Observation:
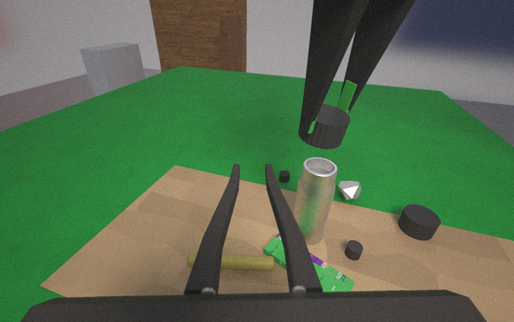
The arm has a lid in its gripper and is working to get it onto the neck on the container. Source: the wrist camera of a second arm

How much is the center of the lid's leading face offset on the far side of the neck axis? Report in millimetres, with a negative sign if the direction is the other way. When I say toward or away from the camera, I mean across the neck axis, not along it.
-11
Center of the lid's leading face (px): (319, 136)
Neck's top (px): (320, 165)
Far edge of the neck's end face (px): (321, 157)
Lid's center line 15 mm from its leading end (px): (323, 123)
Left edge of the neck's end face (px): (304, 162)
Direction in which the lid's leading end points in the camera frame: [-0.11, 0.78, 0.62]
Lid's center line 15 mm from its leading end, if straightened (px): (322, 122)
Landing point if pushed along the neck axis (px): (313, 169)
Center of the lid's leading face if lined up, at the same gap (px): (327, 133)
